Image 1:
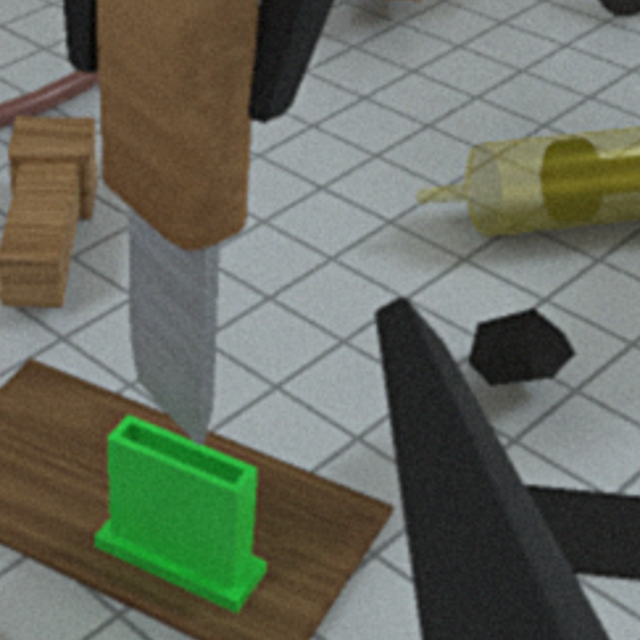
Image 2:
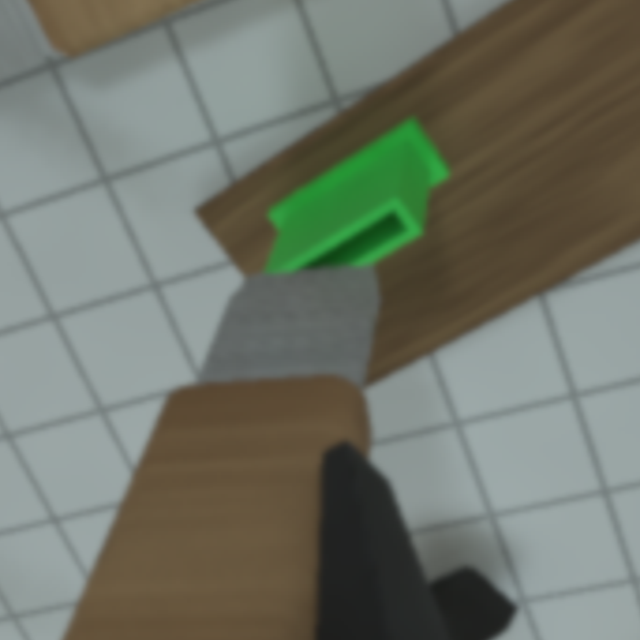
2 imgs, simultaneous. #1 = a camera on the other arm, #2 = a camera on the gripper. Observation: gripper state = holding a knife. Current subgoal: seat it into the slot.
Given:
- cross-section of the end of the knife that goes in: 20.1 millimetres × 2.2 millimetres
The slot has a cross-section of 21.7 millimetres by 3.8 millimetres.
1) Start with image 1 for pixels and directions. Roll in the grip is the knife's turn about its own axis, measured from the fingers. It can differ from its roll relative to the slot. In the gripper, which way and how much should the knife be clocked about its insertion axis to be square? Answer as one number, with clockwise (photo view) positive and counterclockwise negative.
-27°
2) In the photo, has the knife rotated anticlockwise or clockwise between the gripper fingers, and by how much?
It has rotated 27° clockwise between the fingers.
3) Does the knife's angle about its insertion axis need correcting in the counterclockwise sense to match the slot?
Yes.
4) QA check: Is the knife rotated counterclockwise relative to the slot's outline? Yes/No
No
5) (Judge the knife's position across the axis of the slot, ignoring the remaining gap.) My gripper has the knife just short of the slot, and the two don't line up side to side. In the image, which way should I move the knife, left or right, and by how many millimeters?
Right, 2 mm
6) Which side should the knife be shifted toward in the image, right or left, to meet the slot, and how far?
Right, 2 mm
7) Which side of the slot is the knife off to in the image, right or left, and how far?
Left, 2 mm
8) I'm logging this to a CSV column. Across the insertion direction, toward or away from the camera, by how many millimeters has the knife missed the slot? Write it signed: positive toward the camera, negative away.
4
